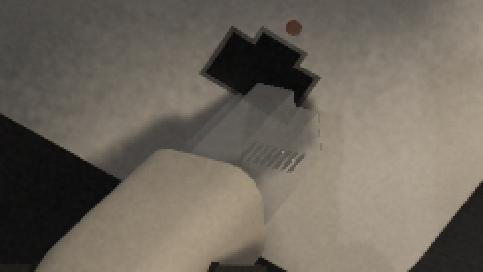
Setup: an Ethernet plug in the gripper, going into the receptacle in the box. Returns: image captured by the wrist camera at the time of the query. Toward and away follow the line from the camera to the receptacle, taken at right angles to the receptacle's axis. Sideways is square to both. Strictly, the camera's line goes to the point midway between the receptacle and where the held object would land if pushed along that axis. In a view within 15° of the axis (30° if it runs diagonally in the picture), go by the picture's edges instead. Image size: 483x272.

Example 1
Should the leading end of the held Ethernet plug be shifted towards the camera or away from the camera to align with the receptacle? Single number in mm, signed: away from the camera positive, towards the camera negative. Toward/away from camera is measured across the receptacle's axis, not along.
-1
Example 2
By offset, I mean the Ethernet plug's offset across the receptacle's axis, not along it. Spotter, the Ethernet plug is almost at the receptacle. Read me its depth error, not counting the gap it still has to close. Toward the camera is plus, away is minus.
-1 mm
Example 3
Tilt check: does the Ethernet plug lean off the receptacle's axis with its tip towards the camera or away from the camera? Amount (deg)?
10 degrees towards
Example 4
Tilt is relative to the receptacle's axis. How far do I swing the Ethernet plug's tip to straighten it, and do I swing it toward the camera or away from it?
10°, away from the camera
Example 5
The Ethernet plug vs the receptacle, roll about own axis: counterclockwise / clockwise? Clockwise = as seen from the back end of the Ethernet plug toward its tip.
counterclockwise
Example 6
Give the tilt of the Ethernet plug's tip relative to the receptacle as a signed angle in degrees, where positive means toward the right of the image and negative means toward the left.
+17°
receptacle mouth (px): [259, 76]
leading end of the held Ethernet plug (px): [280, 123]
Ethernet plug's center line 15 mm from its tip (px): [208, 201]
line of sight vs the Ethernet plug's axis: 47 degrees
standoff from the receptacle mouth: 6 mm
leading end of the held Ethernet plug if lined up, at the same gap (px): [248, 102]
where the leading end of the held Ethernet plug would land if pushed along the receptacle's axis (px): [290, 97]
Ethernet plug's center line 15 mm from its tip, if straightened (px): [250, 202]
